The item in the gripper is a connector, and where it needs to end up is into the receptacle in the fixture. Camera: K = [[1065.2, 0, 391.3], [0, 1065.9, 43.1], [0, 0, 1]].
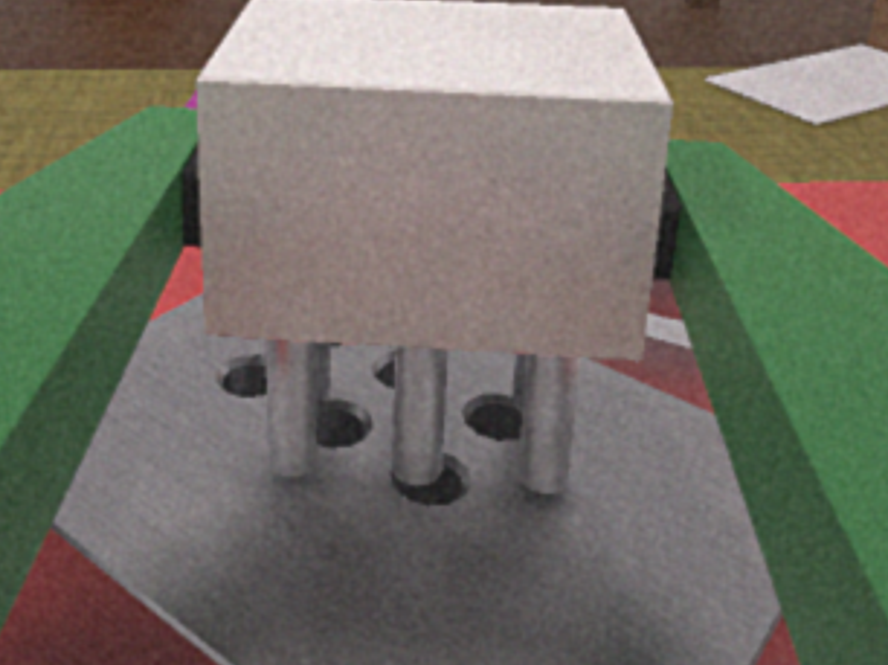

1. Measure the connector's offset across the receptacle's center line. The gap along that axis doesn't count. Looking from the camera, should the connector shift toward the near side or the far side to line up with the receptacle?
Far side
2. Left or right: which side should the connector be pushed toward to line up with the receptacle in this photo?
left
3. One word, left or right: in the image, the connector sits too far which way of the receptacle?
right
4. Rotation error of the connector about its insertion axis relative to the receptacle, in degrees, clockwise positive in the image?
-35
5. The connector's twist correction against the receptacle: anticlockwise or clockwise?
The twist correction is clockwise.
